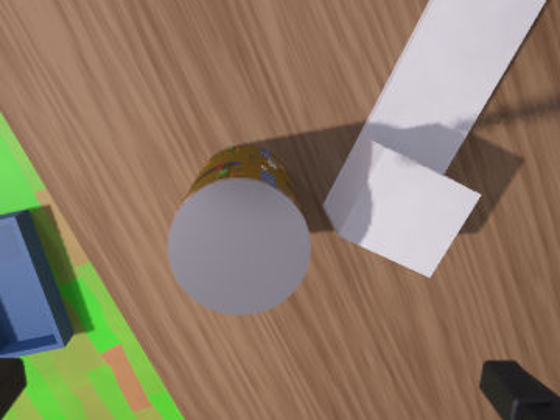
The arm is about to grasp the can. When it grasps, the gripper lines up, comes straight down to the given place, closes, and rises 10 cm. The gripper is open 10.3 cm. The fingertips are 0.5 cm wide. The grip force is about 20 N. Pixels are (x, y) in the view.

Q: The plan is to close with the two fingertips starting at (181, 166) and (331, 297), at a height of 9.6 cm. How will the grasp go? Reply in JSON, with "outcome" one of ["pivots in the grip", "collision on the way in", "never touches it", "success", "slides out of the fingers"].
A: {"outcome": "success"}
